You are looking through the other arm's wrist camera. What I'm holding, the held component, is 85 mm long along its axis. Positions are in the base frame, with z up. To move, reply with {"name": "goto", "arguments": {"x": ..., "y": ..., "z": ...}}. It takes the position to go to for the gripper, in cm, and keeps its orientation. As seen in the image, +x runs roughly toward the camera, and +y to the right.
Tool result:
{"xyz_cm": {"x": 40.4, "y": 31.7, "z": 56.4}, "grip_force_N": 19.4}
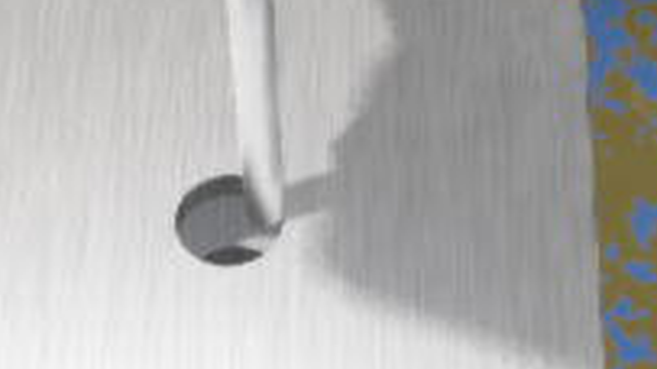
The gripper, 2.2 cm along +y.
{"name": "goto", "arguments": {"x": 40.4, "y": 33.9, "z": 56.4}}
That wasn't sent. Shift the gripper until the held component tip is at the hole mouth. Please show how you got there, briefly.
Now at {"x": 40.4, "y": 31.7, "z": 56.4}
Move by {"x": 0.1, "y": -0.4, "z": 0.0}
x: 40.4 + 0.1 = 40.5
y: 31.7 - 0.4 = 31.3
z: 56.4 + 0.0 = 56.4
=> {"name": "goto", "arguments": {"x": 40.5, "y": 31.3, "z": 56.4}}
